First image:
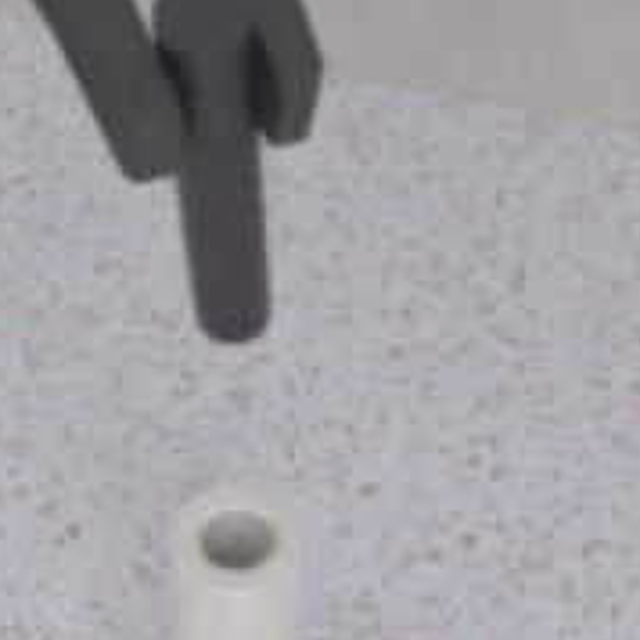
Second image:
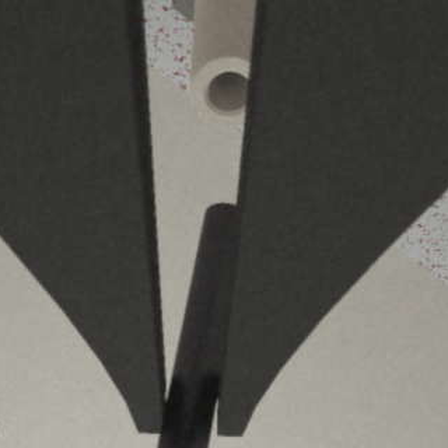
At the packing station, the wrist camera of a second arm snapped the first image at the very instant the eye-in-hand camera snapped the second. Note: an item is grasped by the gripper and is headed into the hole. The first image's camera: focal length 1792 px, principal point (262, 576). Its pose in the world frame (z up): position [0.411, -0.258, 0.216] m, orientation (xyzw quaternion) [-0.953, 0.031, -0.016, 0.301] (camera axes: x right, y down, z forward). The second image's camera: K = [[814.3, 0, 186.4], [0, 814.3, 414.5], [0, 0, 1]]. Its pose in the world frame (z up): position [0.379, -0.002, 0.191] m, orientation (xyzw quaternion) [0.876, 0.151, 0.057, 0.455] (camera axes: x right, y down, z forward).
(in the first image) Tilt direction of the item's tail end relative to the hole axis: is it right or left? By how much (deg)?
Left, 3°
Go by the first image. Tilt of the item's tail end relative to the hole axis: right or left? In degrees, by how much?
Left, 3°
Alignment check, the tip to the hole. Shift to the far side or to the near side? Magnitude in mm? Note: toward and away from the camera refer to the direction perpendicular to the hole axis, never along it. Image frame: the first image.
0 mm
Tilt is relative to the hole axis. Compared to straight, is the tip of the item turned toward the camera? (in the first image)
No
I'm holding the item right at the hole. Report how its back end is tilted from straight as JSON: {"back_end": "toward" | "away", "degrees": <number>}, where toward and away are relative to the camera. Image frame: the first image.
{"back_end": "toward", "degrees": 14}
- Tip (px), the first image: (233, 310)
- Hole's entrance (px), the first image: (237, 536)
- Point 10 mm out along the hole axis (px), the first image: (237, 492)
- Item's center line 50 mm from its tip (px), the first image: (204, 44)
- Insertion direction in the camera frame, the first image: [-0.01, 0.57, 0.82]
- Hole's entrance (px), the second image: (229, 93)
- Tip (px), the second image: (226, 217)
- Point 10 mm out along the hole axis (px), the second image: (229, 118)
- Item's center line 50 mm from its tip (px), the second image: (184, 436)
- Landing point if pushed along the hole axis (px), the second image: (228, 91)
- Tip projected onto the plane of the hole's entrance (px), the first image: (233, 533)
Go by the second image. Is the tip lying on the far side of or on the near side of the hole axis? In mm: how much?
Near side, 1 mm
